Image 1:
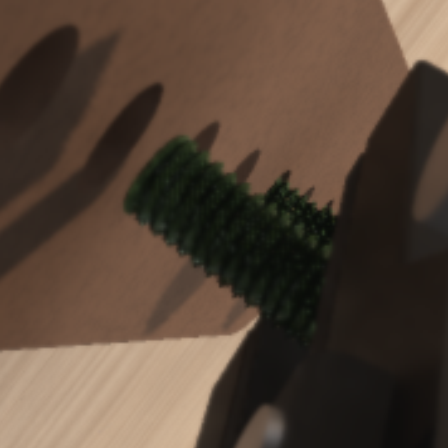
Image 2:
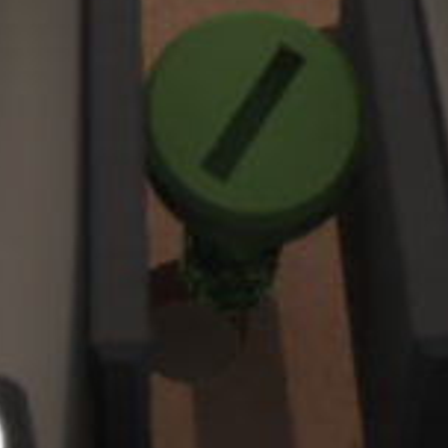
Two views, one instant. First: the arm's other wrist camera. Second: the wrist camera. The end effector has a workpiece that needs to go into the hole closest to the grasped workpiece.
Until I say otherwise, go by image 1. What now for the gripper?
Tilt the workpiece's tail end 2 deg toward the top of the picture, pivoting on its tip. Shift the workpiece 3.0 mm nearer to the camera. Then push it straight in.

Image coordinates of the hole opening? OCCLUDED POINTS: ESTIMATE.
(120, 138)

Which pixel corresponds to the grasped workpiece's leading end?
(153, 172)

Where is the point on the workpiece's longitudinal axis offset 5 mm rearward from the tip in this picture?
(237, 237)

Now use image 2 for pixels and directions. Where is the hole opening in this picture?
(186, 319)

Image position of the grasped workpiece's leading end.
(227, 268)

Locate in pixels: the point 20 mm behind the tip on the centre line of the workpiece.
(249, 136)

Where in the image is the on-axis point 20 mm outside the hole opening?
(191, 182)

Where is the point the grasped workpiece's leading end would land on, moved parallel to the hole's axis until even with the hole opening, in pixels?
(226, 276)

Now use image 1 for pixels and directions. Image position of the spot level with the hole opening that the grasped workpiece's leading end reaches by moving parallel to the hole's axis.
(128, 153)

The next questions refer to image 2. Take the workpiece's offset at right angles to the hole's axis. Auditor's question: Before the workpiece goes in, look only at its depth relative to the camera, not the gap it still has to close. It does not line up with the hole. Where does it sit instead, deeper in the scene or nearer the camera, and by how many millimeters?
Deeper in the scene, 2.4 mm
